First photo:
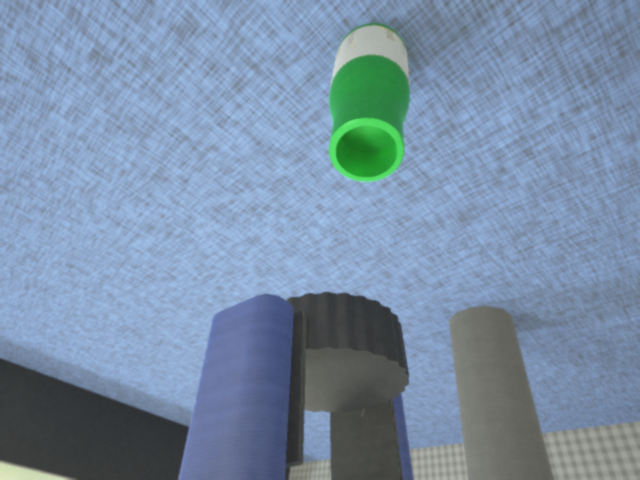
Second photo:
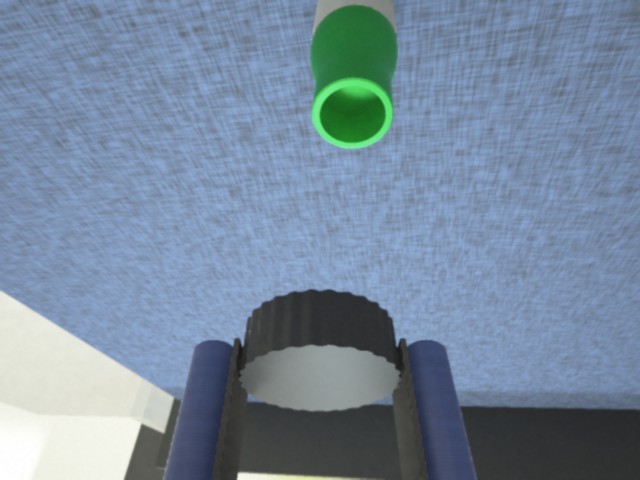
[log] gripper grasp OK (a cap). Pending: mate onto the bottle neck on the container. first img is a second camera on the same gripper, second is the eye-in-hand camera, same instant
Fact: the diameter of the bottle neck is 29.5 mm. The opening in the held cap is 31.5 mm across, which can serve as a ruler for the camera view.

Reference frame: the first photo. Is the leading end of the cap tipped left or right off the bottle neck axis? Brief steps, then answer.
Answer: Leading end at [328, 333]
10 mm back along its center line: [328, 372]
If it were straight, that would be at [323, 372]
The difference has a component of 4.9 px right
At about 4.37 px/mm, that's 4.9 / 4.37 = 1.1 mm
Its tail end leans asin(1.1 / 10) = 6° that way, so its leading end points left
Final answer: Left
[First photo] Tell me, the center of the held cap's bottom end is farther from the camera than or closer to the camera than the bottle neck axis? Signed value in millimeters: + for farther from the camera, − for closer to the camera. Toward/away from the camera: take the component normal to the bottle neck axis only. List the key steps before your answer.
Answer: The first photo: leading end at [328, 333], bottle neck at [366, 153]
The second photo: leading end at [319, 331], bottle neck at [352, 116]
Let g be the gap along the axis, d the offset away from the first photo's camera, and s the offset to the right in the first photo
s ≈ -7.0 mm
In the first photo it looks 43.5 mm out along the axis: 0.57 g + 0.82 d + 0.03 s = 43.5
In the second photo it looks -6.7 mm across the axis (right is positive): 0.8 d + 0.6 s = -6.7
Solving: g = 81.2 mm, d = -3.1 mm
Final answer: -3.1
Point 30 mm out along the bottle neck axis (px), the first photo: [363, 205]
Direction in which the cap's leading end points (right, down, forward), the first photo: [0.00, -0.74, 0.67]
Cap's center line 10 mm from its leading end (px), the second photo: [319, 370]
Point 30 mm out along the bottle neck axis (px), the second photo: [351, 174]
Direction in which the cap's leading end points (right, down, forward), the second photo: [0.00, -0.74, 0.67]
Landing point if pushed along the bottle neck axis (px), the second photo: [333, 125]
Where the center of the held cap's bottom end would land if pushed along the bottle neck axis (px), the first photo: [348, 145]
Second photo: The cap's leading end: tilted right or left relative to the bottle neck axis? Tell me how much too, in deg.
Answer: 4° left
